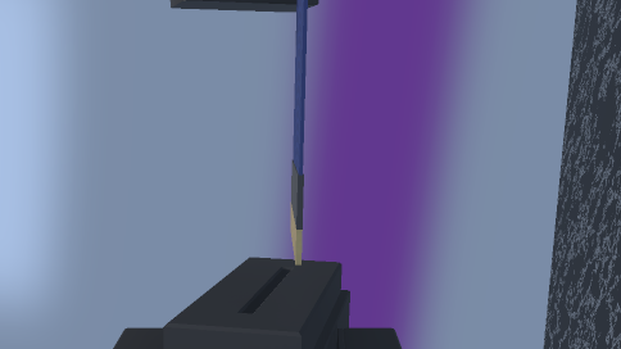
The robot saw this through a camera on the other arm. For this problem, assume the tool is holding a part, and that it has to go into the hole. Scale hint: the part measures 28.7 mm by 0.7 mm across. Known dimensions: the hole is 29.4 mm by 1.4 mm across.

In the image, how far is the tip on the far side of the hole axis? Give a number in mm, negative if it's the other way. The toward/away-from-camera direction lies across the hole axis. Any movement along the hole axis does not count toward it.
-3.0

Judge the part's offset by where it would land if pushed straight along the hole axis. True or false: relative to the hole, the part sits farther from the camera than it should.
False

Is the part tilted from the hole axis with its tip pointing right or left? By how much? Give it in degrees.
0.0°

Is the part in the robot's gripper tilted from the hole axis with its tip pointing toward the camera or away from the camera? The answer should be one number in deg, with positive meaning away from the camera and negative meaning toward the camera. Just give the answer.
0.0

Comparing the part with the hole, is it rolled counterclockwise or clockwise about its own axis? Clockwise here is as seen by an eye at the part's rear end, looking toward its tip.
counterclockwise

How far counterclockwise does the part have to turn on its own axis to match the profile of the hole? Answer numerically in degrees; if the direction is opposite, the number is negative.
-10.8

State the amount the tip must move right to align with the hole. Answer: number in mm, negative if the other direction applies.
-3.4

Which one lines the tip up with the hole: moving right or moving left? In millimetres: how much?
left, 3.4 mm
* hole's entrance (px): (269, 287)
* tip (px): (295, 244)
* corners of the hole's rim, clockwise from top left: (282, 267), (291, 267), (251, 313), (240, 312)
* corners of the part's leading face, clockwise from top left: (290, 228), (295, 228), (301, 263), (295, 263)
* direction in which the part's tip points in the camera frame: [-0.03, 0.95, 0.32]

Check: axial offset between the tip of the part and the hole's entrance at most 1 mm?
no
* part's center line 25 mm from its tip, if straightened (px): (300, 39)
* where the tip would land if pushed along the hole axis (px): (293, 292)
